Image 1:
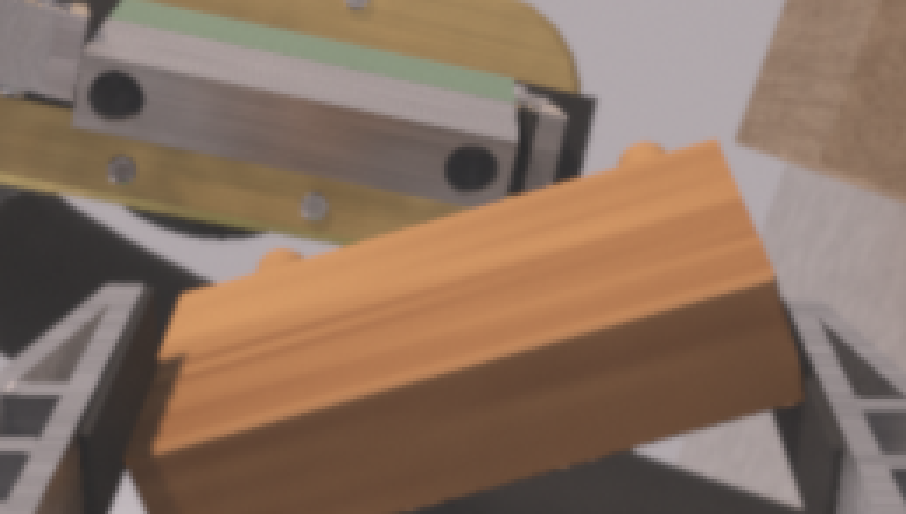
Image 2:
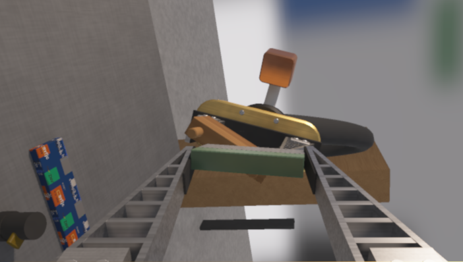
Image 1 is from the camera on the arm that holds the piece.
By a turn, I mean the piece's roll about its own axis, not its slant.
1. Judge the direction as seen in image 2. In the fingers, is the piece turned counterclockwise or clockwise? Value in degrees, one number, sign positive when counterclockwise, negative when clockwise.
-18
